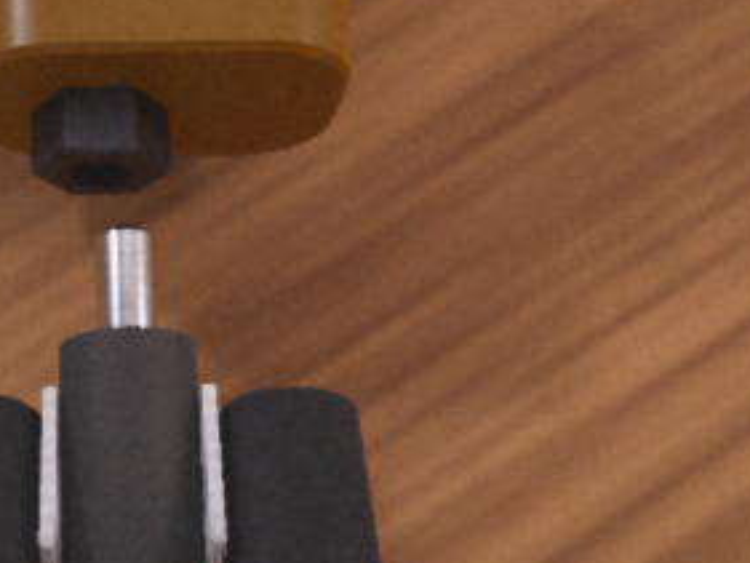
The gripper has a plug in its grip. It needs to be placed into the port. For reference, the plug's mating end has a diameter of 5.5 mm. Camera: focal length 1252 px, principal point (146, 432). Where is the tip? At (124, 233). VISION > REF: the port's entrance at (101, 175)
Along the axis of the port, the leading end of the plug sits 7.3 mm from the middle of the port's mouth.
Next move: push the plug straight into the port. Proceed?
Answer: Not yet. Swing the plug's rear end 6° further from the camera, pivoting on its tip. Shift the plug 2.0 mm to the left and 4.6 mm further from the camera. Then guide it straight in.
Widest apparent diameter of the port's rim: 65 px
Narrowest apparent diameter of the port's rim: 23 px
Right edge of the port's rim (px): (133, 174)
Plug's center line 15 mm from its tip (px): (129, 392)
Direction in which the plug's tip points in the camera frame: [-0.03, -0.97, 0.25]
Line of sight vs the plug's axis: 66°
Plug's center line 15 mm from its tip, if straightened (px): (128, 396)
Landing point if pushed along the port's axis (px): (122, 156)
